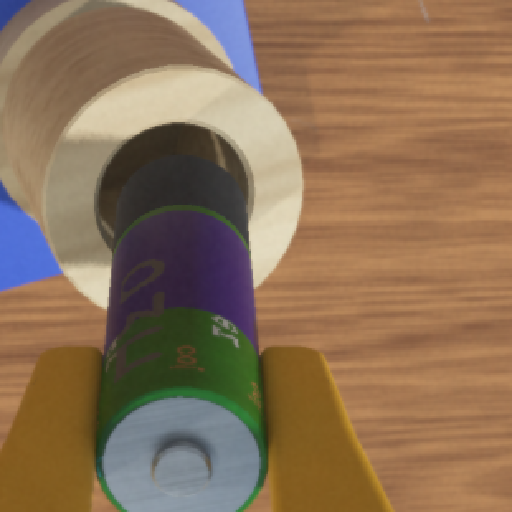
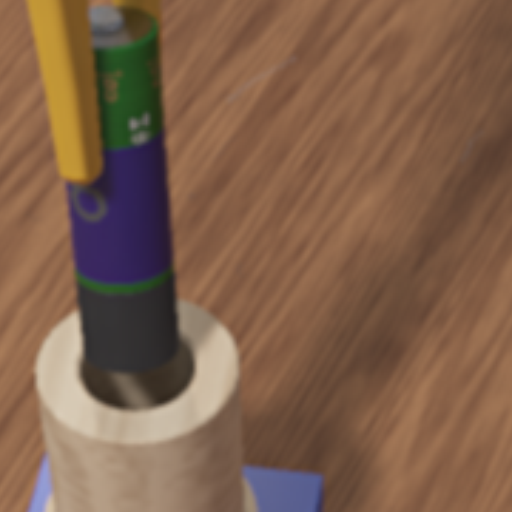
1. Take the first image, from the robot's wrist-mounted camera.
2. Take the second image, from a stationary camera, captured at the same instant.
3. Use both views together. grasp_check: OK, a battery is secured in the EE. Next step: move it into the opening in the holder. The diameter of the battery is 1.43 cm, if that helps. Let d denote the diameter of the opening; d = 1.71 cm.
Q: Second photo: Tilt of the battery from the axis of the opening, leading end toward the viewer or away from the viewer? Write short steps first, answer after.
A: If it were straight, the battery would be seen about 44° from end-on
It's seen about 58° from end-on
Its rear end leans 58 - 44 = 14° away from the viewer, so its leading end points toward the viewer
Answer: toward
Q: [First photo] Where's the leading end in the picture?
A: (181, 214)
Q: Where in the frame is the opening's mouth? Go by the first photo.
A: (175, 199)
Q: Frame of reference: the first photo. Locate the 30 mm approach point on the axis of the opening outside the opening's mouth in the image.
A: (245, 291)
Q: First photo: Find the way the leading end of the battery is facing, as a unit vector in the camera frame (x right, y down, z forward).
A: [0.00, -0.50, 0.87]
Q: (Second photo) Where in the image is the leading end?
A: (131, 348)
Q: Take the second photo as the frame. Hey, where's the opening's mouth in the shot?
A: (137, 365)
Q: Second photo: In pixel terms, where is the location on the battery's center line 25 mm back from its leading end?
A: (118, 195)
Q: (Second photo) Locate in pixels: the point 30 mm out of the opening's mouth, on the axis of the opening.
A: (124, 213)
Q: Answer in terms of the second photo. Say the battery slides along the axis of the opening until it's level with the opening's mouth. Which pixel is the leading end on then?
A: (132, 363)
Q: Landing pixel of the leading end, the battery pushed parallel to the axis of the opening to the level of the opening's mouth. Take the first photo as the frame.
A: (175, 206)
